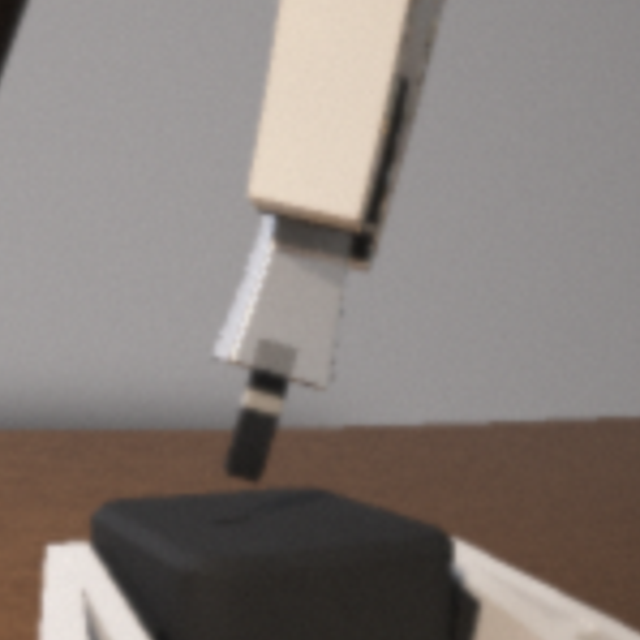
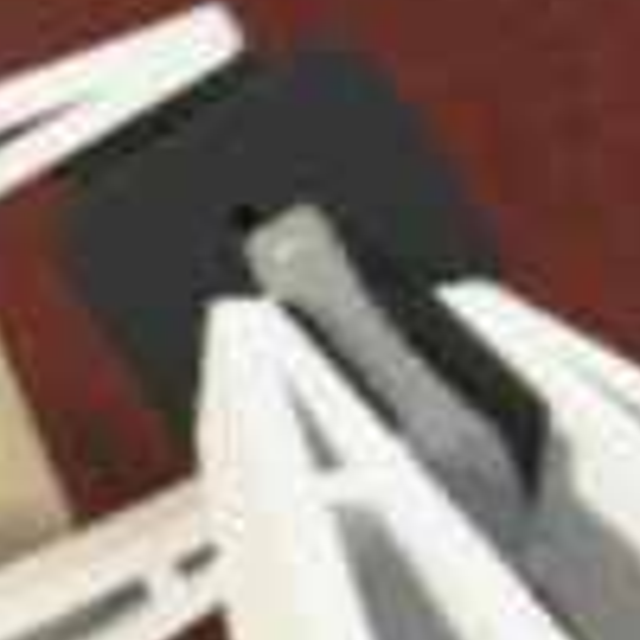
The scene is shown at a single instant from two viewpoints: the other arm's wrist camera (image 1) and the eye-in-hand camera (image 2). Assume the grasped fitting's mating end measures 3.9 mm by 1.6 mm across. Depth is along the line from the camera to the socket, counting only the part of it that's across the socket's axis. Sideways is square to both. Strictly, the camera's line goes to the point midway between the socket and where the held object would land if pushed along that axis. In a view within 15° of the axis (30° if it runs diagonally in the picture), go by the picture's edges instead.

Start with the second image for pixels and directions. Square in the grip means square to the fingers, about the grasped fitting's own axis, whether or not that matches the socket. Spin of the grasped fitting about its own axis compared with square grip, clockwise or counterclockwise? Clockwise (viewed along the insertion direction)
Counterclockwise

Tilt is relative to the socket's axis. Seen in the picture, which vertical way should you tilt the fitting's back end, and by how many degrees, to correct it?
Up, 14°

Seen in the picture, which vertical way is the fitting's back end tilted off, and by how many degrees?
Down, 14°

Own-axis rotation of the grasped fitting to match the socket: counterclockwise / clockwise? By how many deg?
Can't tell exactly from this view: probably between 18° clockwise and 16° counterclockwise. I'd look again from closer, or from another side.

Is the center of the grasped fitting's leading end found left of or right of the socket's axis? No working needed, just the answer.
Right
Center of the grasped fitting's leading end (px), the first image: (240,478)
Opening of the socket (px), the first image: (235,521)
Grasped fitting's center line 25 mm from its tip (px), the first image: (307,233)
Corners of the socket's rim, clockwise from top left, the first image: (211,520), (250,517), (259,521), (219,524)
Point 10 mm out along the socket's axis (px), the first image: (237,419)
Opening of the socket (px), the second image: (252,228)
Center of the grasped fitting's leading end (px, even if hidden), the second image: (272,235)
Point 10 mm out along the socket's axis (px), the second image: (261,240)
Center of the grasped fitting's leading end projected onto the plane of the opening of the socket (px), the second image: (268,230)
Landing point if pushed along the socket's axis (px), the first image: (239,518)
